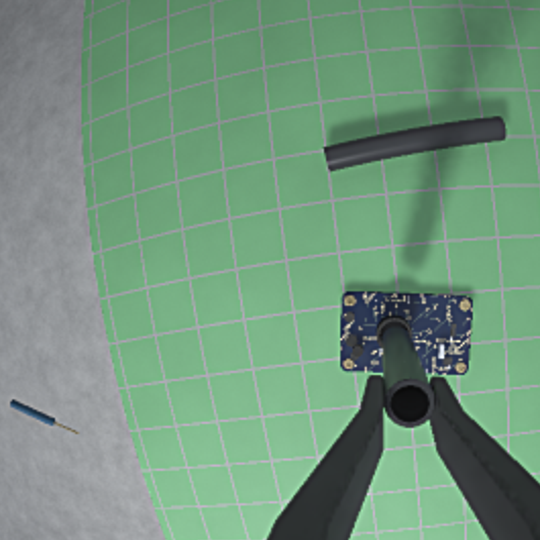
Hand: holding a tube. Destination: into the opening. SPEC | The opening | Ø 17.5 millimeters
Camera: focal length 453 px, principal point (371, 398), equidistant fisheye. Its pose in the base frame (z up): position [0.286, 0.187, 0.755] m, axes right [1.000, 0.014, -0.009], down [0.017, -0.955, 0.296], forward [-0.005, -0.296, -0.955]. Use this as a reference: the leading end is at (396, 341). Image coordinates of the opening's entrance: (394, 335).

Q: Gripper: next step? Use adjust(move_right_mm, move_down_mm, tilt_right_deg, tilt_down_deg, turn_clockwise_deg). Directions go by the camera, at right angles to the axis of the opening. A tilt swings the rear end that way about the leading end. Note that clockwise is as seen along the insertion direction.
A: adjust(-0.4, -0.2, 0, 0, 0)
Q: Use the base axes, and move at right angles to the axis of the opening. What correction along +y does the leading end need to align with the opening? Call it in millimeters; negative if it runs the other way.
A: 0.2
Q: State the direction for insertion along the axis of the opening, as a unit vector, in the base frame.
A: [0.00, 0.00, -1.00]
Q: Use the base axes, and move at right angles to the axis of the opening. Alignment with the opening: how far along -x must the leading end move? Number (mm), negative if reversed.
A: 0.4
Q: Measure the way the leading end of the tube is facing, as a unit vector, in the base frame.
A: [0.00, 0.00, -1.00]
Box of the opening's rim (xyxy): [379, 321, 409, 350]
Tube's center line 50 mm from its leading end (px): (400, 361)
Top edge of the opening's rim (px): (394, 321)
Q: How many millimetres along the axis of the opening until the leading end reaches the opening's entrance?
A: Can't tell exactly from nearly end-on: roughly 8 to 35 mm. A look from the side would help.
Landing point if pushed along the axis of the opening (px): (395, 336)
